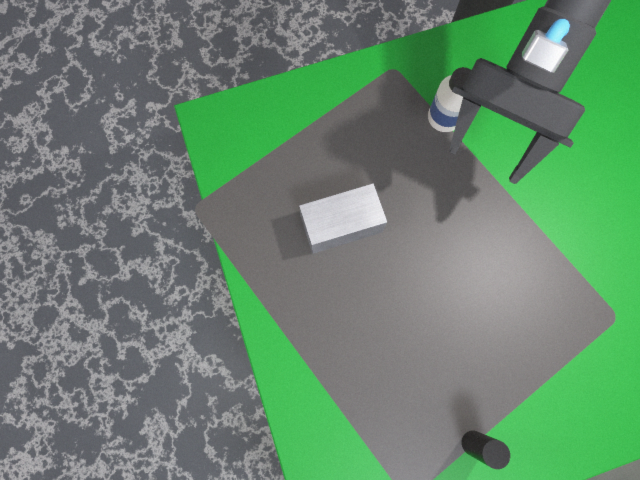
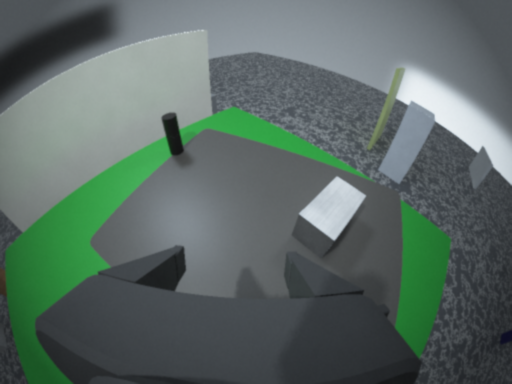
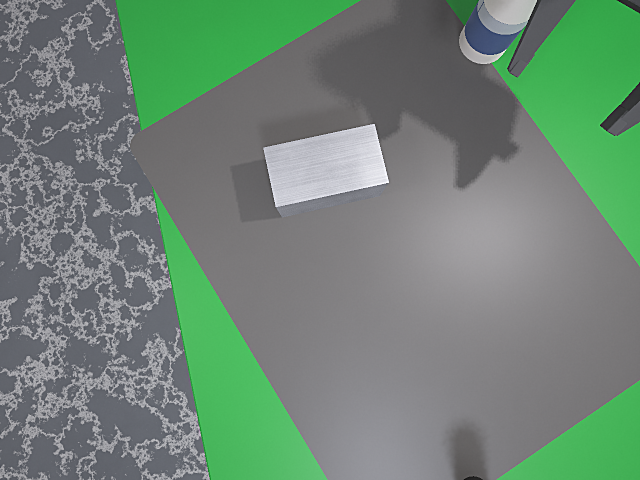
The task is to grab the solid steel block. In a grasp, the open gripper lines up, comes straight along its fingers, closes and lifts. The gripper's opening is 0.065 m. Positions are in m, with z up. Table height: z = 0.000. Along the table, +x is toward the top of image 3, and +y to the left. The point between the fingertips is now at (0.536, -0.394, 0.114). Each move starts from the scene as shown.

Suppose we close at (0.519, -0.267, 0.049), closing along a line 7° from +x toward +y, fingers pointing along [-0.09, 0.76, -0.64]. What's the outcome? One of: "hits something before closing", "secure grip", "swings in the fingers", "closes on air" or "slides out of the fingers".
slides out of the fingers

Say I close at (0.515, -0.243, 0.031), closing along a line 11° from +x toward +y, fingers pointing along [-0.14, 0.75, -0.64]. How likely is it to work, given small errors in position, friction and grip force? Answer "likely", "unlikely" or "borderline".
borderline

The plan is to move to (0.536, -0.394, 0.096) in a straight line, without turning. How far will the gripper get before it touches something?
All the way
